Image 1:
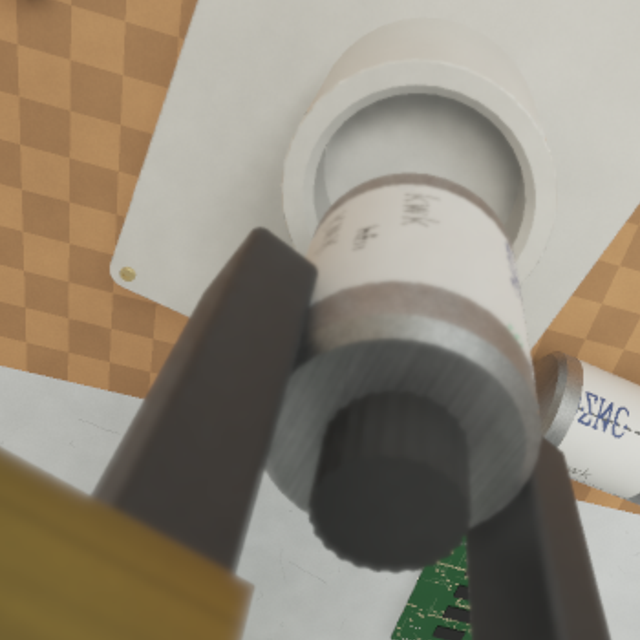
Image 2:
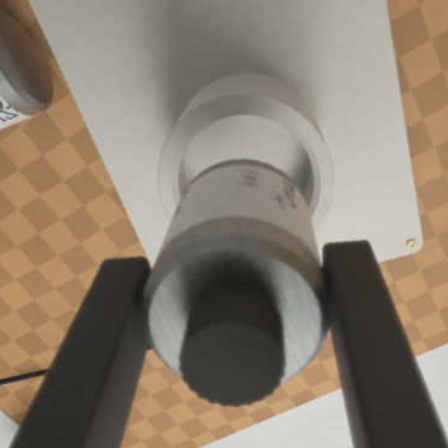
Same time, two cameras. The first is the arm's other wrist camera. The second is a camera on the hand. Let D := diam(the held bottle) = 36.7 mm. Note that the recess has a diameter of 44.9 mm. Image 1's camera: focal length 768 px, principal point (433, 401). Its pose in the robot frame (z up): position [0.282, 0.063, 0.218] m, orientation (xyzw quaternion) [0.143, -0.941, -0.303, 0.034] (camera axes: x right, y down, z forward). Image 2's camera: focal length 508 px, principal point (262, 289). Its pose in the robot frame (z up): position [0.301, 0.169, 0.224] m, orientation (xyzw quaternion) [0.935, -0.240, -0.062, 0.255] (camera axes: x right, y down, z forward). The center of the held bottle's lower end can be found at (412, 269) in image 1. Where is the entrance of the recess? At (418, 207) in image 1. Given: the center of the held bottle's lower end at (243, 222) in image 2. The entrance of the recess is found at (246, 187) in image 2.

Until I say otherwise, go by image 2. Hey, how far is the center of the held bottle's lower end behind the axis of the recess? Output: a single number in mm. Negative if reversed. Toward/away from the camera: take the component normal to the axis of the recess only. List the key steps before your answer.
Image 2: leading end at (243, 222), recess at (246, 187)
Image 1: leading end at (412, 269), recess at (418, 207)
Let g be the gap along the axis, d the offset away from image 2's camera, and s the offset to the right in image 2
s ≈ 0.0 mm
In image 2 it looks 9.5 mm out along the axis: 0.33 g + 0.95 d = 9.5
In image 1 it looks 10.9 mm out along the axis: 0.37 g - 0.67 d - 0.65 s = 10.9
Solving: g = 29.2 mm, d = -0.1 mm
So: -0.1
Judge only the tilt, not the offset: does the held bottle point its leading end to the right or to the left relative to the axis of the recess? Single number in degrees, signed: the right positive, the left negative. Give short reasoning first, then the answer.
Leading end at (243, 222)
50 mm back along its center line: (235, 324)
If it were straight, that would be at (237, 324)
The difference has a component of 1.5 px to the left
At about 5.23 px/mm, that's 1.5 / 5.23 = 0.3 mm
Its back end leans asin(0.3 / 50) = 0° that way
So: 0
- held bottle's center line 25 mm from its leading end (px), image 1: (405, 342)
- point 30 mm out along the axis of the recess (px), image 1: (412, 270)
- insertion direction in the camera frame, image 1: [0.02, -0.58, 0.81]
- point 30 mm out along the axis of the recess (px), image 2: (243, 223)
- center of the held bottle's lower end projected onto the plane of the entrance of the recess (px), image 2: (246, 186)
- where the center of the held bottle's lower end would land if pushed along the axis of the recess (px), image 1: (418, 207)
